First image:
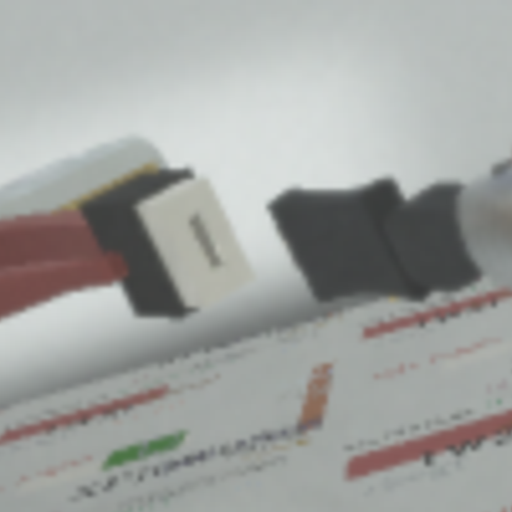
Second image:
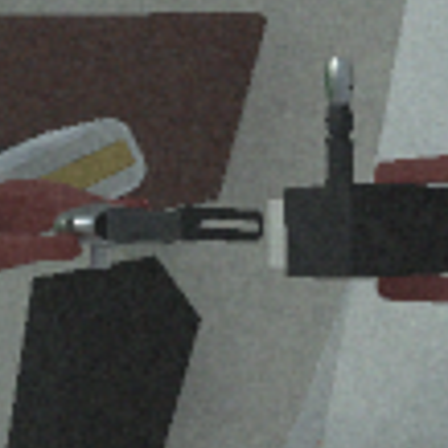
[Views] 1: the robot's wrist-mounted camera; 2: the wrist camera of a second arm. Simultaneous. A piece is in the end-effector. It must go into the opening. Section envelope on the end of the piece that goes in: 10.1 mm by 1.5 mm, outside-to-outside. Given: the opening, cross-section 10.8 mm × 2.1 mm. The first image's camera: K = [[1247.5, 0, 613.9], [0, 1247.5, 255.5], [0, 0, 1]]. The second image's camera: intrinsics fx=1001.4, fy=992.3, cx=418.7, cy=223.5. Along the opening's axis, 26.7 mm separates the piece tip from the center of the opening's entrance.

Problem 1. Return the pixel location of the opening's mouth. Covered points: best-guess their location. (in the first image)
(207, 242)
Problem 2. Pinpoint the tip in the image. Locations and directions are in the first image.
(288, 246)
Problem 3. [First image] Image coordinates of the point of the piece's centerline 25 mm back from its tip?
(385, 240)
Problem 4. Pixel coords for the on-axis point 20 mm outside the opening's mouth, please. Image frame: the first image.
(272, 241)
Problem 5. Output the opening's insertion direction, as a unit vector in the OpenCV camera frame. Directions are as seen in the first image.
[-0.74, 0.00, 0.67]
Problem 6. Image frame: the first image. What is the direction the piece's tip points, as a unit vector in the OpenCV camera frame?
[-0.72, 0.03, 0.69]
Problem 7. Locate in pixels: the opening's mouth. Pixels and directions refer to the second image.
(319, 231)
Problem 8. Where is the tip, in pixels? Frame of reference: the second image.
(238, 224)
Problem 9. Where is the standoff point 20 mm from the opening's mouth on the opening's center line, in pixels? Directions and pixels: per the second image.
(256, 233)
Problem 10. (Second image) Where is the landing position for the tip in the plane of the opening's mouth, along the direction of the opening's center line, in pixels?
(320, 221)
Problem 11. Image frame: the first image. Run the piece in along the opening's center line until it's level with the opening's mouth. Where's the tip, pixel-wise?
(198, 248)
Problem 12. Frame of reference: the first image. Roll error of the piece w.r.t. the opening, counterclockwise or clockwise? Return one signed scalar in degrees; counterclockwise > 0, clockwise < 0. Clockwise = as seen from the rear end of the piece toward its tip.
+3
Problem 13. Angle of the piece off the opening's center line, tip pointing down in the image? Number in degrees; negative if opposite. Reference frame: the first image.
+1
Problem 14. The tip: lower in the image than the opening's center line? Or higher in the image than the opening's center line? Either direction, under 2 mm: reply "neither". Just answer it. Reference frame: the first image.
neither
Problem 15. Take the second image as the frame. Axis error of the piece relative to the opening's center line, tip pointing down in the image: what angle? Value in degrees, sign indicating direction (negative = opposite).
+1
